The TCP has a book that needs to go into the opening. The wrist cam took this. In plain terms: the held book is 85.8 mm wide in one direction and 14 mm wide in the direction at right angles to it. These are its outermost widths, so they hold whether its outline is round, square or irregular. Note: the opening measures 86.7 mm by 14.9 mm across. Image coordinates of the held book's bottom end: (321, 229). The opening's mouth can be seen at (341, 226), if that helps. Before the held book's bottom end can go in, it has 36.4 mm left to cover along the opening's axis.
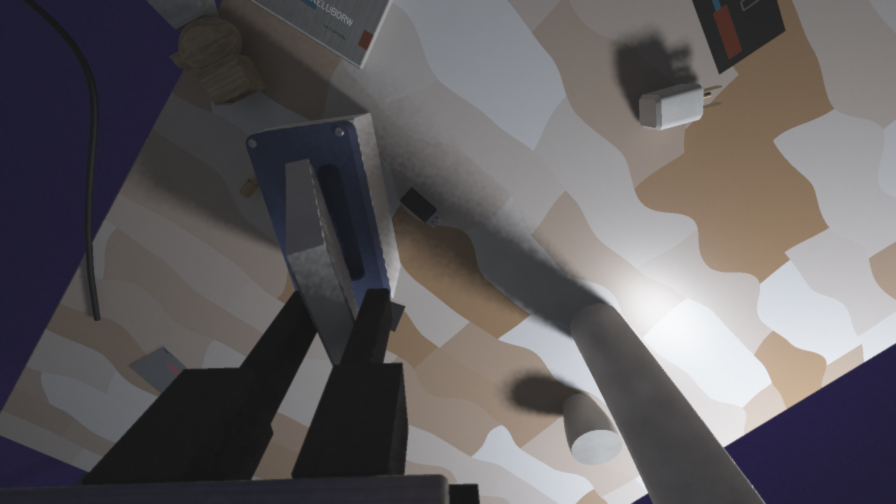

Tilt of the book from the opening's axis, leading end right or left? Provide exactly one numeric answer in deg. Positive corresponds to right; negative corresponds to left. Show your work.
Leading end at (321, 229)
50 mm back along its center line: (329, 272)
If it were straight, that would be at (290, 265)
The difference has a component of 34.9 px right
At about 2.05 px/mm, that's 34.9 / 2.05 = 17.0 mm
Its tail end leans asin(17.0 / 50) = 20° that way, so its leading end points left
Answer: -20
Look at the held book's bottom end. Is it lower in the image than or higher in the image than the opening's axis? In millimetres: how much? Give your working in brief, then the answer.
Leading end at (321, 229), opening at (341, 226)
Gap along the axis ≈ 36.4 mm
Pushed straight in, it lands at (337, 211)
Its miss has a component of 15.2 px up in the image
Scale that way ≈ 1.36 px/mm
Offset = 15.2 / 1.36 = 11.2 mm
Answer: Higher, 11.2 mm
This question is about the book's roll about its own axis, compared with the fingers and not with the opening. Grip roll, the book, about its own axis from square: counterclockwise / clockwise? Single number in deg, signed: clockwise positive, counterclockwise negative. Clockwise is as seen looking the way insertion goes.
-6
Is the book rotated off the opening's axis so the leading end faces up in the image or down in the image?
Up
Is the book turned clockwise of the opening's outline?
No.
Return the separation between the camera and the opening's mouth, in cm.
27.1 cm
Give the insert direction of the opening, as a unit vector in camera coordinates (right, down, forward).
[-0.02, -0.41, 0.91]
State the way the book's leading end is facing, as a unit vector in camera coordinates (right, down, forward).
[-0.36, -0.48, 0.80]
